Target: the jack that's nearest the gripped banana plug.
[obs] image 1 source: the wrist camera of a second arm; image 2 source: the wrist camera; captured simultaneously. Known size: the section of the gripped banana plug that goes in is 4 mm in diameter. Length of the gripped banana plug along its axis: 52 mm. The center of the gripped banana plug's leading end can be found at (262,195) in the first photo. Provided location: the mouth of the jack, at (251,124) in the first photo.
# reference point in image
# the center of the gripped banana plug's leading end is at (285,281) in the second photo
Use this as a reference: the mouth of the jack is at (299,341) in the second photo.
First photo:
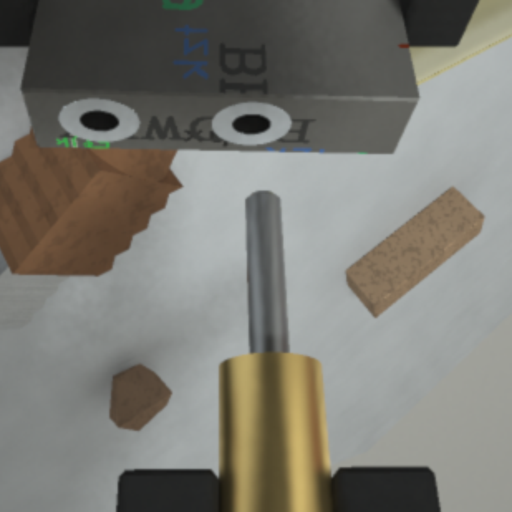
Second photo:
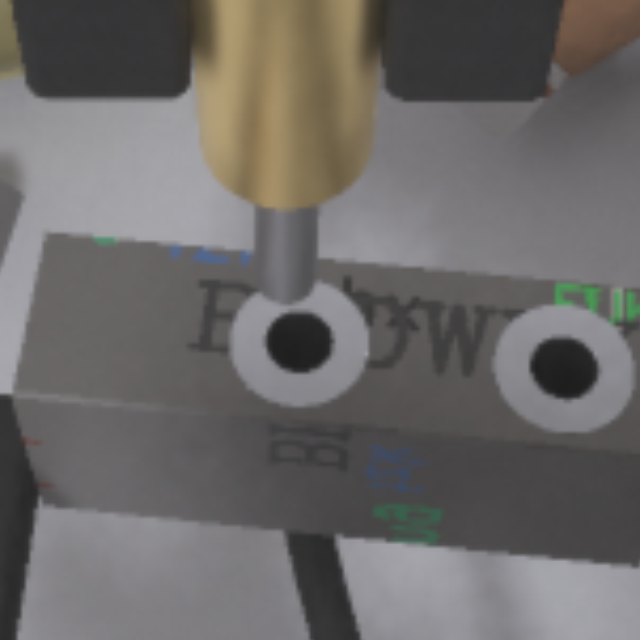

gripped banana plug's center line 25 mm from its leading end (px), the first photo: (273,449)
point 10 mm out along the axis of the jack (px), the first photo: (254,200)
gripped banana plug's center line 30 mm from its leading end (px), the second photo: (287,8)
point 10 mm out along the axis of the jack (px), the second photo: (301,274)
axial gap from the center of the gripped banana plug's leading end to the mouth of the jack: 9.7 mm
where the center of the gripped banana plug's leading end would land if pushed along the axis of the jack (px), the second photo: (285,346)
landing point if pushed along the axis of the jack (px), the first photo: (259,122)
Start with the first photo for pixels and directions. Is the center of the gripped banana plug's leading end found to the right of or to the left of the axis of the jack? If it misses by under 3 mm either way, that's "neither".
neither
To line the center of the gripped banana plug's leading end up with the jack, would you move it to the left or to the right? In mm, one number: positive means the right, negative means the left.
-1.0
